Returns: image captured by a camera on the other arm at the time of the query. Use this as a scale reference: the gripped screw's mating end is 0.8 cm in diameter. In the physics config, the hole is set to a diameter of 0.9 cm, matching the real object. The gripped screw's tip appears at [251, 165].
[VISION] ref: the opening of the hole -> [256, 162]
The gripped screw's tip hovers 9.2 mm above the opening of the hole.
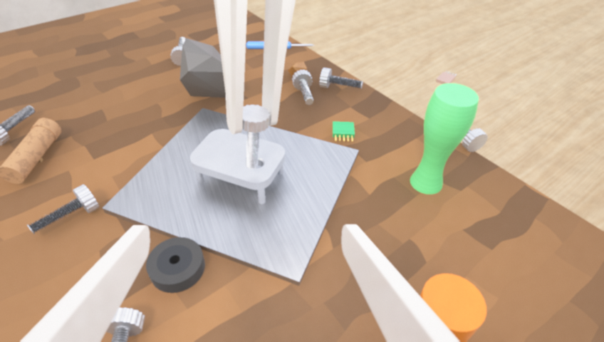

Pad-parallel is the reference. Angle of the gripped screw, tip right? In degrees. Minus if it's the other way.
0.0

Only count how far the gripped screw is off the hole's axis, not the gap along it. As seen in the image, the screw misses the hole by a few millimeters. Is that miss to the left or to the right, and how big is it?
To the left, 3 mm

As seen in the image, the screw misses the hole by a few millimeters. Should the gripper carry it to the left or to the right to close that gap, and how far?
To the right, 3 mm

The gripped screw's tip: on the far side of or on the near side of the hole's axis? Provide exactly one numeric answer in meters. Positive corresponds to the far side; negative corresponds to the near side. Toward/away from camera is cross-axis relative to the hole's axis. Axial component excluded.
-0.012

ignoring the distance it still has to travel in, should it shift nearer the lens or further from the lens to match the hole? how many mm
further from the lens, 12 mm
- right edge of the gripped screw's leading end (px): [257, 165]
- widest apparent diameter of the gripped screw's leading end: 12 px
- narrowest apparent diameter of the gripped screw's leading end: 7 px
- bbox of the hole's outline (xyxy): [250, 158, 263, 167]
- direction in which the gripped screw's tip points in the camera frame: [-0.11, 0.75, 0.65]
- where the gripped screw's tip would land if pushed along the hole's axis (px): [252, 175]
